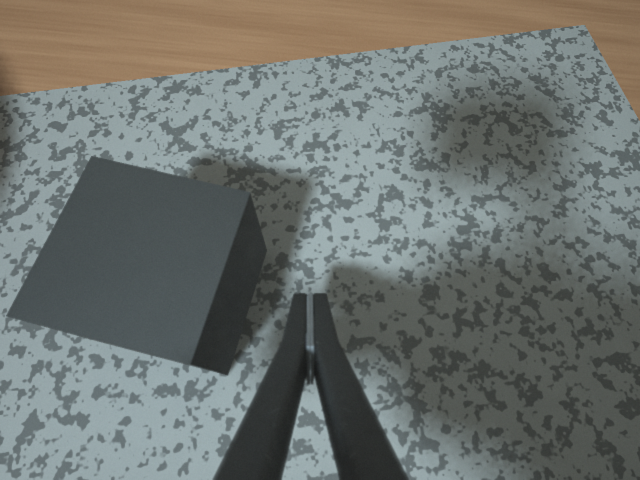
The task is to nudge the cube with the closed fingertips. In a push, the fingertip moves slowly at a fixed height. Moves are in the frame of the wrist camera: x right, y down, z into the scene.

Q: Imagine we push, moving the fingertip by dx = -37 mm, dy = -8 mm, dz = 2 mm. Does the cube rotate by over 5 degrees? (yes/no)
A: no

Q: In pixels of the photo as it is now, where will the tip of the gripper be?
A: [199, 283]

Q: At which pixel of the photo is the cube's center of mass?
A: [166, 275]

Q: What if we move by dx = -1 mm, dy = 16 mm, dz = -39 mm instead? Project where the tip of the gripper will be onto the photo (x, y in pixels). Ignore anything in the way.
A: [301, 410]

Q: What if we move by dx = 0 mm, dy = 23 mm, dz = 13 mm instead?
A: [311, 366]

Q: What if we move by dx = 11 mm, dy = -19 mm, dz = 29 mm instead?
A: [340, 248]

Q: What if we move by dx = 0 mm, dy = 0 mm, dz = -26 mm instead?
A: [307, 326]

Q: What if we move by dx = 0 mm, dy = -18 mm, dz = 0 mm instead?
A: [310, 253]

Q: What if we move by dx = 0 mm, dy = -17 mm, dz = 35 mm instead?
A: [312, 253]
